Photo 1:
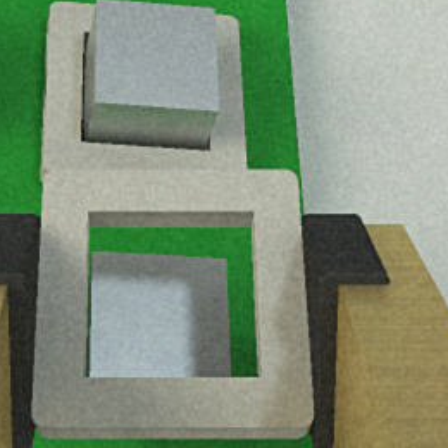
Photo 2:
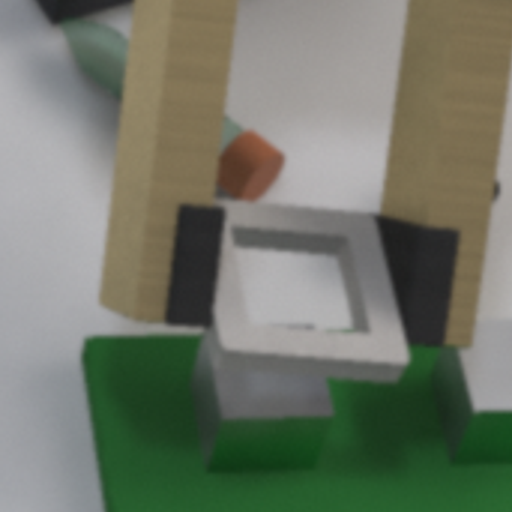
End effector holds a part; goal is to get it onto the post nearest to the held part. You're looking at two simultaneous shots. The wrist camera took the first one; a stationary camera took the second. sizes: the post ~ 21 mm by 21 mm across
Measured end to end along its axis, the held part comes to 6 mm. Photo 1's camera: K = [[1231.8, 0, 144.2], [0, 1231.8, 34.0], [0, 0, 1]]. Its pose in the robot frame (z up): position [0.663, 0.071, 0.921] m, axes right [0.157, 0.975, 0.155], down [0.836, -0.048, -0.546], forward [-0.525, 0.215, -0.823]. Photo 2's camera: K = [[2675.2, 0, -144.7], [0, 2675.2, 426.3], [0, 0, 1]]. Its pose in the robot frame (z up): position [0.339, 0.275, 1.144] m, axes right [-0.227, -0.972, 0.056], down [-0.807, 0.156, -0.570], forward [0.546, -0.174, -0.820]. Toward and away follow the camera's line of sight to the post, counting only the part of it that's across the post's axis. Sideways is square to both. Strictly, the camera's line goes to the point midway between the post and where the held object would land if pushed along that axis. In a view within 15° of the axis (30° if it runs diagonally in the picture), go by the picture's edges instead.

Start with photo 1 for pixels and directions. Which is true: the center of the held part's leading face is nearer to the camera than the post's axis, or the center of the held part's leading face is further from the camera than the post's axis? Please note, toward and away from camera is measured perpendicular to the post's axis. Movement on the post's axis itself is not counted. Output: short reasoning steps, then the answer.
Photo 1: bottom at [171, 305], post at [160, 320]
Photo 2: bottom at [289, 299], post at [268, 370]
Let g be the gap along the axis, d the offset away from photo 1's camera, and s the offset to the right in photo 1
s ≈ 0.5 mm
In photo 1 it looks 2.4 mm out along the axis: 0.38 g + 0.92 d = 2.4
In photo 2 it looks 13.6 mm out along the axis: 0.61 g - 0.79 d + 0.02 s = 13.6
Solving: g = 16.7 mm, d = -4.3 mm
Final answer: nearer
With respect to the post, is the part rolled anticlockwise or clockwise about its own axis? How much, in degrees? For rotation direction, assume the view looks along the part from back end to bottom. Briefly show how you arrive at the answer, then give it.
Across its bottom, its midline runs from [41, 305] to [301, 305]
Matched to the post, that would run from [41, 306] to [301, 304]
So it's rolled about 0°
Final answer: 0°
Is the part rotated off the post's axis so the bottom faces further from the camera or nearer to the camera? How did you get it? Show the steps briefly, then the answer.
Bottom at [171, 305]
10 mm back along its center line: [171, 279]
If it were straight, that would be at [184, 277]
The difference has a component of 6.7 px nearer to the camera
At about 7.06 px/mm, that's 6.7 / 7.06 = 0.9 mm
Its back end leans asin(0.9 / 10) = 5° that way, so its bottom points further from the camera
Final answer: further
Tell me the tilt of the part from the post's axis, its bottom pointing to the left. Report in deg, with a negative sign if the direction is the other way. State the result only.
-8
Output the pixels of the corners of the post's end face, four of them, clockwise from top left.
[92, 251], [226, 258], [232, 392], [89, 386]
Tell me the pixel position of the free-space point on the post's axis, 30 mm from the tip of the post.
[198, 238]
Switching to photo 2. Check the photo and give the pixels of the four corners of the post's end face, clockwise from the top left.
[205, 327], [314, 324], [334, 415], [222, 418]
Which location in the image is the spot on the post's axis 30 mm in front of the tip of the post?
[299, 271]
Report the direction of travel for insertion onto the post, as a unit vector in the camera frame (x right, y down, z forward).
[-0.06, 0.57, 0.82]
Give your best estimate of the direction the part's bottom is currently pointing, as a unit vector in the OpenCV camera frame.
[-0.21, 0.59, 0.78]
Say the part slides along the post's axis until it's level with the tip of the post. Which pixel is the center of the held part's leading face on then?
[272, 352]
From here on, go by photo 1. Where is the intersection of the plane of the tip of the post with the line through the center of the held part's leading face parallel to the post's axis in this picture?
[151, 346]
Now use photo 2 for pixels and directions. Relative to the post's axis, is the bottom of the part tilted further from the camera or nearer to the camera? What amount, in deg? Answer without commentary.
5° nearer
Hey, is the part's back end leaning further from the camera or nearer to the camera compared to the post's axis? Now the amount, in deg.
5° further
